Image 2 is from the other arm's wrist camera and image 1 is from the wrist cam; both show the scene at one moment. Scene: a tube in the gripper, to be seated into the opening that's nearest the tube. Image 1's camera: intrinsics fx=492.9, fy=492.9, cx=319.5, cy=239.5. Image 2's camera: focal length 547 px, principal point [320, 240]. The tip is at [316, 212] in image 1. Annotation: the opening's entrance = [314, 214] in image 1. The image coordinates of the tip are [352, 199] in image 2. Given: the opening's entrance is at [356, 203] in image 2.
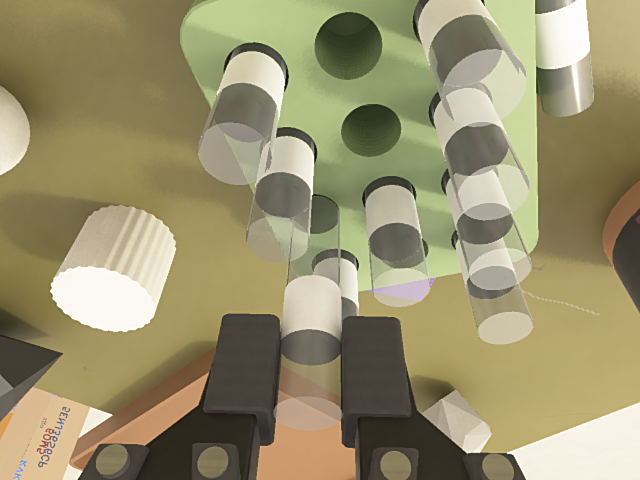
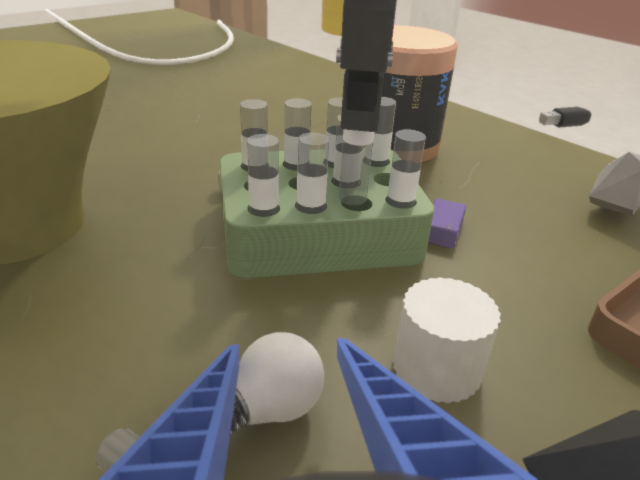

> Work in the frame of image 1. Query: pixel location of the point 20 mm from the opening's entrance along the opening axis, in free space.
[311, 269]

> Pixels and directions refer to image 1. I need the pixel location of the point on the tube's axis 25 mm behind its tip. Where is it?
[313, 284]

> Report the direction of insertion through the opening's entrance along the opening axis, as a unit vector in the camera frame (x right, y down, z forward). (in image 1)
[0.02, -0.68, 0.73]

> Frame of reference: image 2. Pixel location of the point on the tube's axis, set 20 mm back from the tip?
[356, 156]

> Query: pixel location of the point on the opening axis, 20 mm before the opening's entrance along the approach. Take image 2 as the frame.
[360, 161]

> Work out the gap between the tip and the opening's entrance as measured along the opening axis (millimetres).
1 mm

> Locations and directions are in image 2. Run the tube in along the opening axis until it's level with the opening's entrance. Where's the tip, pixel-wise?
[352, 202]

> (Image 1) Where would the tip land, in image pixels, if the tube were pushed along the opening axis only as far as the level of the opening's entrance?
[316, 209]

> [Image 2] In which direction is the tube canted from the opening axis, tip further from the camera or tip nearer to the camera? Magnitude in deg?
0°

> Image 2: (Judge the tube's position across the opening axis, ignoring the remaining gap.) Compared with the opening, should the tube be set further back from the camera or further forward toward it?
Further forward

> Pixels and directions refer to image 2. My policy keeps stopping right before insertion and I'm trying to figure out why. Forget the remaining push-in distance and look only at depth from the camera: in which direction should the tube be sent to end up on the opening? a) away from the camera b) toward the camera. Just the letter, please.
b
